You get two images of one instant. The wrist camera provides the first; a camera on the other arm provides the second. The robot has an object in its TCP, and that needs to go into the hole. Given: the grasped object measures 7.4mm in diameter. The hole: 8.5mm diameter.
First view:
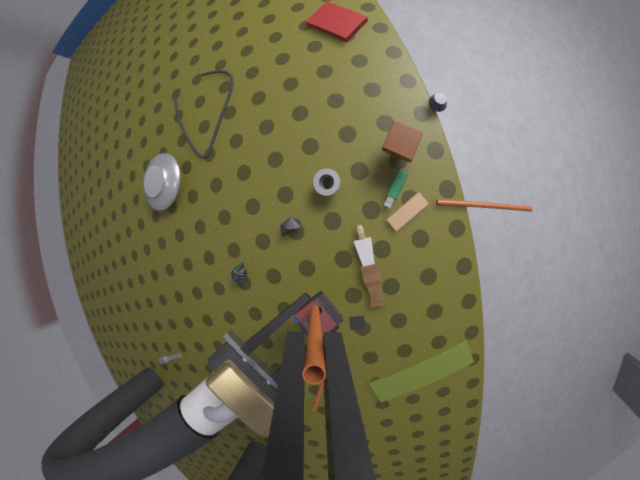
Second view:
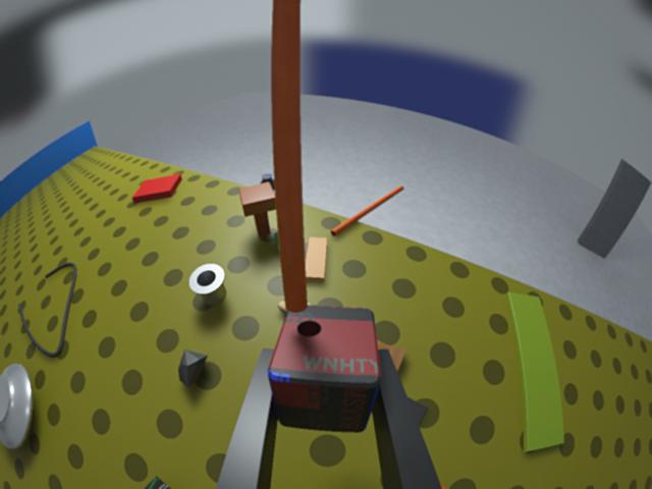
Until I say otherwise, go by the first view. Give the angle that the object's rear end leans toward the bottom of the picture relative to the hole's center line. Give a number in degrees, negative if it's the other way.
-1
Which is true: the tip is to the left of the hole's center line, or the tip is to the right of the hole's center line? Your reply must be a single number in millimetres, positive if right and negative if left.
-2.5
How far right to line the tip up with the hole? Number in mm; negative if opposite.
2.5
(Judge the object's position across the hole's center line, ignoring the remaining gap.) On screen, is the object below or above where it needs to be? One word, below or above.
above
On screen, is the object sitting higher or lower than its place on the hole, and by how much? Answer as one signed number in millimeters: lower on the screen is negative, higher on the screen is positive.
+3.2 mm
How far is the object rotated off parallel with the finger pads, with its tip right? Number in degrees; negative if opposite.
2
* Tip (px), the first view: (314, 308)
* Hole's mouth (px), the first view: (317, 310)
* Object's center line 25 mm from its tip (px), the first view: (314, 313)
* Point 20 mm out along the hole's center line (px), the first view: (318, 314)
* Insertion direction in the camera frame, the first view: [-0.05, 0.11, 0.99]
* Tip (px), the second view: (296, 305)
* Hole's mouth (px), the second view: (309, 328)
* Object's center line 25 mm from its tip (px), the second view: (290, 233)
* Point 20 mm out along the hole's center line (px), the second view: (308, 278)
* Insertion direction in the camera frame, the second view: [-0.02, 0.92, 0.39]
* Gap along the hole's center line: 9.4 mm
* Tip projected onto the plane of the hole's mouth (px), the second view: (297, 327)
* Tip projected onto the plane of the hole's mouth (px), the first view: (314, 307)
